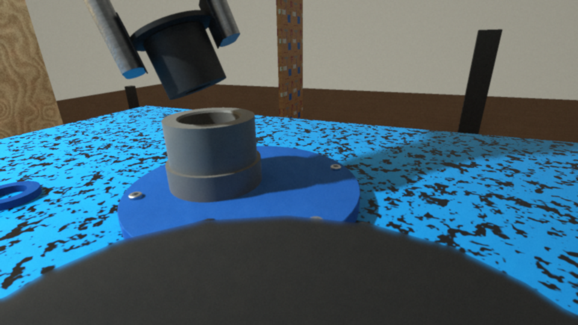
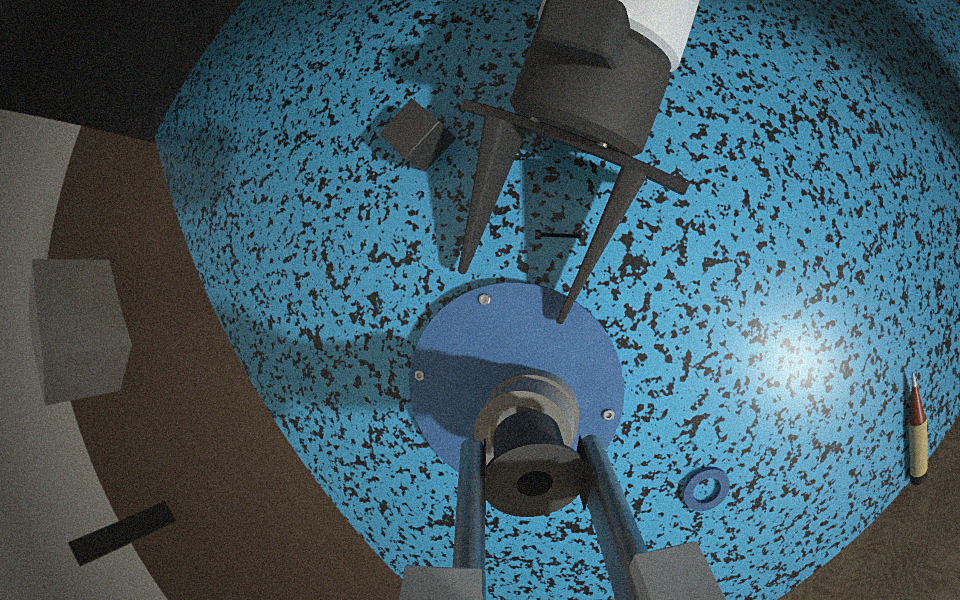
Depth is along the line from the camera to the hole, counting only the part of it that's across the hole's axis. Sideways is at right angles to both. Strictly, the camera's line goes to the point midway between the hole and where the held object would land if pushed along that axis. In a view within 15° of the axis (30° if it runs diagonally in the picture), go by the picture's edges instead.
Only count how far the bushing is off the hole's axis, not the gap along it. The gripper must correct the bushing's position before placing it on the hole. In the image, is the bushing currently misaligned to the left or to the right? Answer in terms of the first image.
To the left

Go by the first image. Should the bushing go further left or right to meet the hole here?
right

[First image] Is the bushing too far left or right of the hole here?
left

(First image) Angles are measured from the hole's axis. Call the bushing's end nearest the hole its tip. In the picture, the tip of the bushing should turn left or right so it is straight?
left

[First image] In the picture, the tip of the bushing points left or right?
right

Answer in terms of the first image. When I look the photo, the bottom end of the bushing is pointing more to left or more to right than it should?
right

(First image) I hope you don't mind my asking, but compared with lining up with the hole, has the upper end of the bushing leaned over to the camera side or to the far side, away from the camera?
Far side

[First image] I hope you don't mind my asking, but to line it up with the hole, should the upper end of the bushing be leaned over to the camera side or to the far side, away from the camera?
Camera side

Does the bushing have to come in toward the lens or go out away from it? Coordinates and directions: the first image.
out
